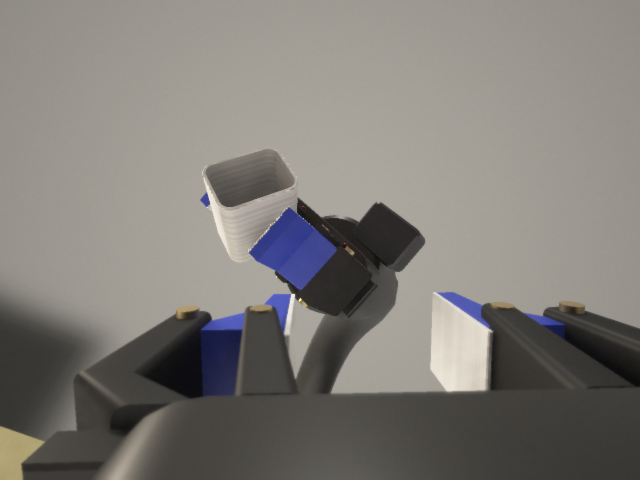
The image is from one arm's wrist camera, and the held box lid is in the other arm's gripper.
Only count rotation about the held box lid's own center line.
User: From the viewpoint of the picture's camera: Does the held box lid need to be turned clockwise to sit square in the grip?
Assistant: no
